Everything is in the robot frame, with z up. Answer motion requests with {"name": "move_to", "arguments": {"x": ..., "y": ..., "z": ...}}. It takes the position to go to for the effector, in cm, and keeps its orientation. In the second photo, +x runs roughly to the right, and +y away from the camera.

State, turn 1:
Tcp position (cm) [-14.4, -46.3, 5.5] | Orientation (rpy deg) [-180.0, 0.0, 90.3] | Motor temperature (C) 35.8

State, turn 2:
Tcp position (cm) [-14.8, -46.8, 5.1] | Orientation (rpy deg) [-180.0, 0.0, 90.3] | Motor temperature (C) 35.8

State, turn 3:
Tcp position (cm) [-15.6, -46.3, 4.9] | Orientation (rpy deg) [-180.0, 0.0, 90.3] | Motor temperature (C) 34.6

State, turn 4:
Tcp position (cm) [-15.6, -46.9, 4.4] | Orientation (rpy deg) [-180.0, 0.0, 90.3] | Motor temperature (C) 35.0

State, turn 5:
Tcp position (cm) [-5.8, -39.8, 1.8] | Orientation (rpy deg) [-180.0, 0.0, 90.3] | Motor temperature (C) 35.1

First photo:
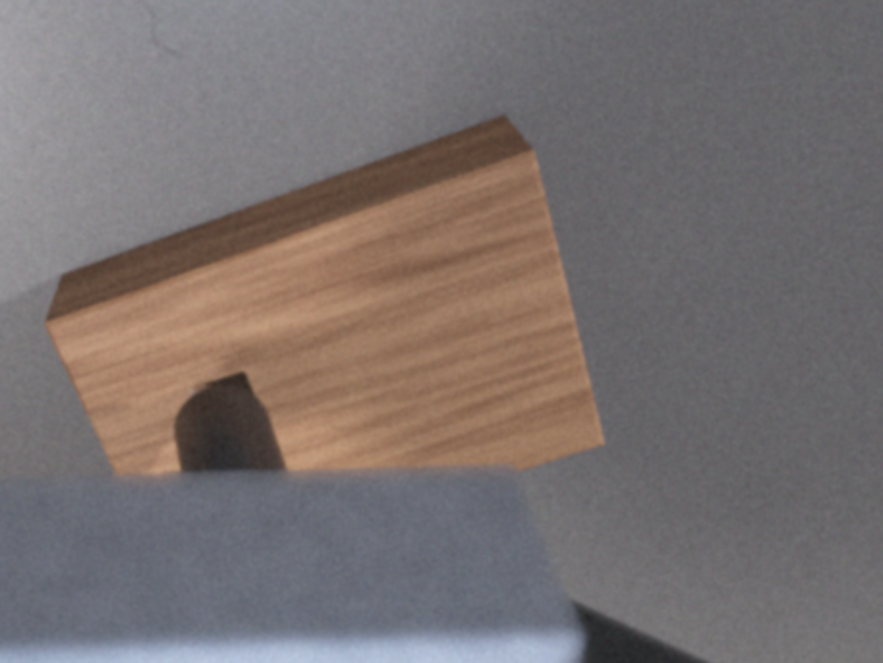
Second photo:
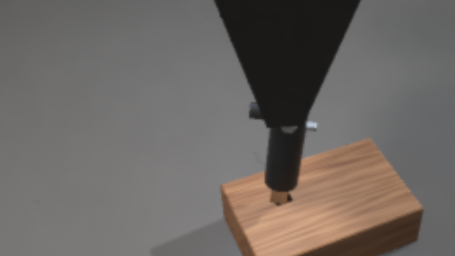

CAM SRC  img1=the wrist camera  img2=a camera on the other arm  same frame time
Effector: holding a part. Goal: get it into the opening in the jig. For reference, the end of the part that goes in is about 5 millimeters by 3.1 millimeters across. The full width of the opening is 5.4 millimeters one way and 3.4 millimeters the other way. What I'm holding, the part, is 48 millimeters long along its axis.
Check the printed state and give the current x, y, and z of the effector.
[-5.8, -39.8, 1.8]

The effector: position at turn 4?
[-15.6, -46.9, 4.4]

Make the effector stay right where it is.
{"name": "move_to", "arguments": {"x": -5.8, "y": -39.8, "z": 1.8}}

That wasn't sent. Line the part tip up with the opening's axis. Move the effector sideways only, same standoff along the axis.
{"name": "move_to", "arguments": {"x": -5.7, "y": -39.8, "z": 1.8}}
